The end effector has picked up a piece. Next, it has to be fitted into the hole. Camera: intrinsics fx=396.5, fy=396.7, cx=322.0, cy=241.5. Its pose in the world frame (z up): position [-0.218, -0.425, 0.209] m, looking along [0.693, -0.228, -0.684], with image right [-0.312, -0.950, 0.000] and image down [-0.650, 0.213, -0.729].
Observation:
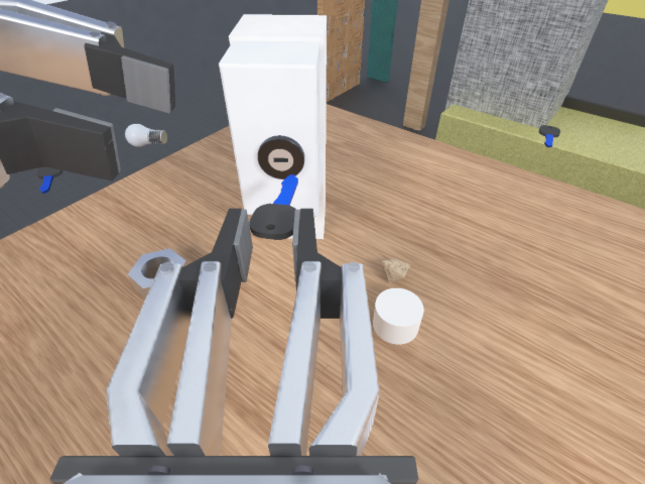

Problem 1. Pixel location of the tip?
(292,176)
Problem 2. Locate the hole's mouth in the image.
(280,160)
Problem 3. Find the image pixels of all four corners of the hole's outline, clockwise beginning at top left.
(273,157), (288,158), (288,162), (273,162)
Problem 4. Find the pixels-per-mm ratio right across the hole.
1.9
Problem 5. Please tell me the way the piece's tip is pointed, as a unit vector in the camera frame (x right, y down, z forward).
[0.17, -0.67, 0.72]
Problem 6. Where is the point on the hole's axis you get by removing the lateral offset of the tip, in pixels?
(276,178)
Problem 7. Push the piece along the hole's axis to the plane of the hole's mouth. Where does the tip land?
(295,158)
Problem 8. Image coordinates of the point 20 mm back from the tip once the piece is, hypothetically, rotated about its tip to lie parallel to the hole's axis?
(288,200)
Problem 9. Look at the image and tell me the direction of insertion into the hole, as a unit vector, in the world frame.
[0.94, -0.35, 0.00]
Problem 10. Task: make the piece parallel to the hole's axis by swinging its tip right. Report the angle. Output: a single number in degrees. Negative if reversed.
-7
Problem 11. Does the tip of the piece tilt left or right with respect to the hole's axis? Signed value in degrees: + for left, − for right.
-7
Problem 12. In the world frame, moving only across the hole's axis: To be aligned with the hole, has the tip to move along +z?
No
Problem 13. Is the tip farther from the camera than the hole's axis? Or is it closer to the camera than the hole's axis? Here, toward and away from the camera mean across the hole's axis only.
Closer
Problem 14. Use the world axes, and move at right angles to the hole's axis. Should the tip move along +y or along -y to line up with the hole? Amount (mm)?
8 mm +y
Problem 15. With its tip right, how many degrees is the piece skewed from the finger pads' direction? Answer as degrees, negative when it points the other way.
10
